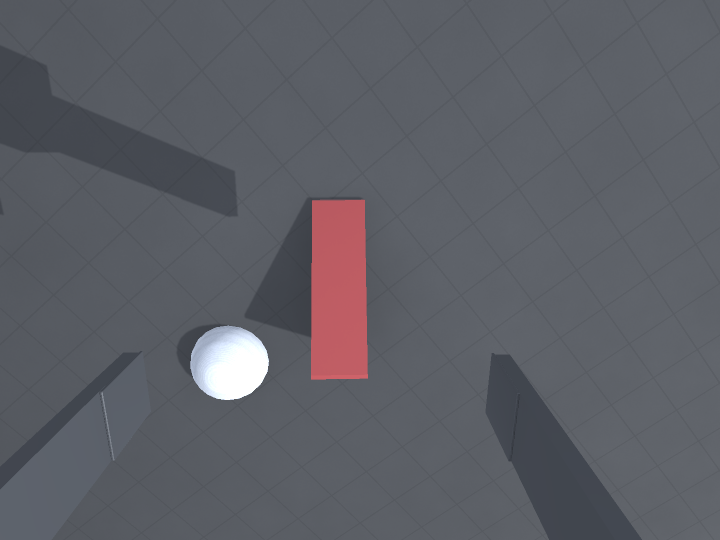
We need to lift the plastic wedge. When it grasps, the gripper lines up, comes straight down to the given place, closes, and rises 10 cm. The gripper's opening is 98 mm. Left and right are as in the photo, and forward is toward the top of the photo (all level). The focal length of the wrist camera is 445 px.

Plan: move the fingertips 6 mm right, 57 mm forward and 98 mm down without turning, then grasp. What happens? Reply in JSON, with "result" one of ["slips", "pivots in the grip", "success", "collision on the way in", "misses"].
{"result": "misses"}
